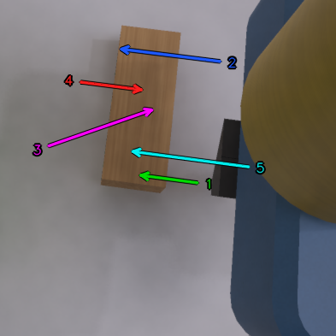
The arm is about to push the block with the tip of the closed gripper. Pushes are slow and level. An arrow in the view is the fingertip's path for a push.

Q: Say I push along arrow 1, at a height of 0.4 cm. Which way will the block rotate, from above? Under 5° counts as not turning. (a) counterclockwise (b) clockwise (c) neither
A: b
